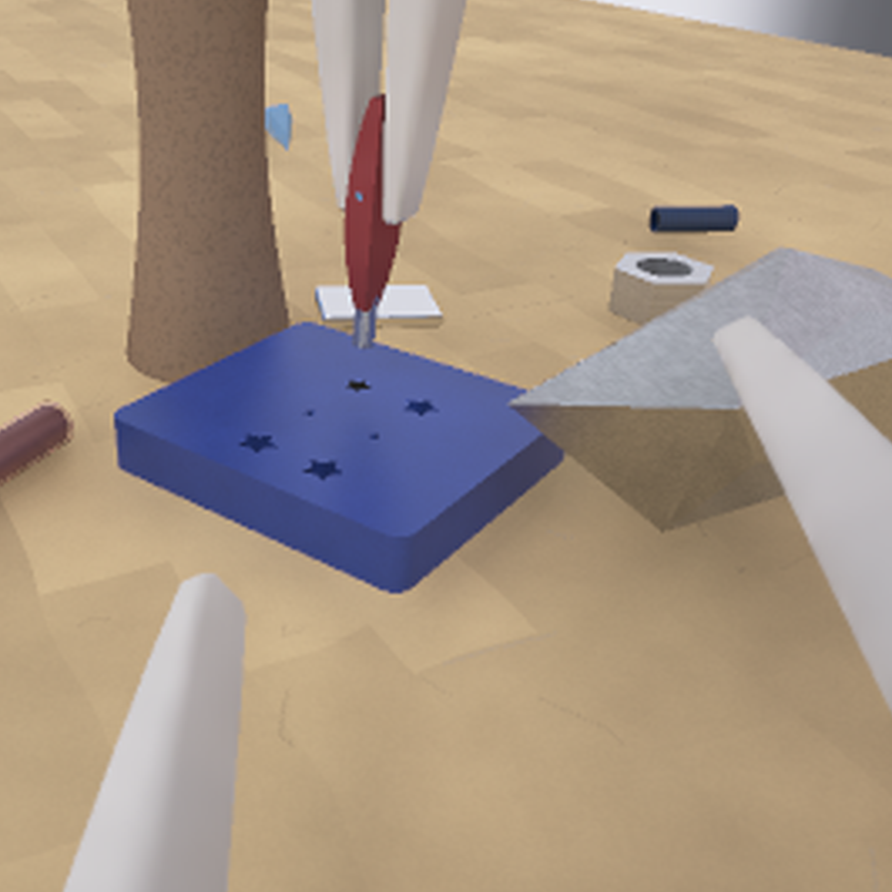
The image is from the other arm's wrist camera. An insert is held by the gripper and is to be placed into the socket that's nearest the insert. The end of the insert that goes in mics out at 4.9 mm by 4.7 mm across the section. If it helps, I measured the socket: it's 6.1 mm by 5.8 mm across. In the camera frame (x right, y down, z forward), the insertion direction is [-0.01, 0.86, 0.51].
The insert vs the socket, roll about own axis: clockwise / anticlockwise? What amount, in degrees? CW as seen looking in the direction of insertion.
Unclear from this view: somewhere between 28° clockwise and 43° anticlockwise. A closer look or another angle would help.
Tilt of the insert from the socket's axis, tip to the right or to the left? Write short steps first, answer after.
Tip at (363, 345)
50 mm back along its center line: (382, 116)
If it were straight, that would be at (372, 114)
The difference has a component of 10.0 px to the right
At about 5.02 px/mm, that's 10.0 / 5.02 = 2.0 mm
Its upper end leans asin(2.0 / 50) = 2° that way, so its tip points to the left
So: left
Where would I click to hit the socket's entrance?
(357, 385)
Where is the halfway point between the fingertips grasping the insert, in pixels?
(377, 214)
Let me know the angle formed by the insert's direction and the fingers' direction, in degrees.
2°
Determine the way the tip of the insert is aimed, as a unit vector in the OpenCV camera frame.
[-0.05, 0.85, 0.53]
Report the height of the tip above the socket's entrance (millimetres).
10.6 mm
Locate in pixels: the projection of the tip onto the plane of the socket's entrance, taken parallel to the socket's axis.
(361, 388)
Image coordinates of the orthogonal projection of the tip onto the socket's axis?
(359, 342)
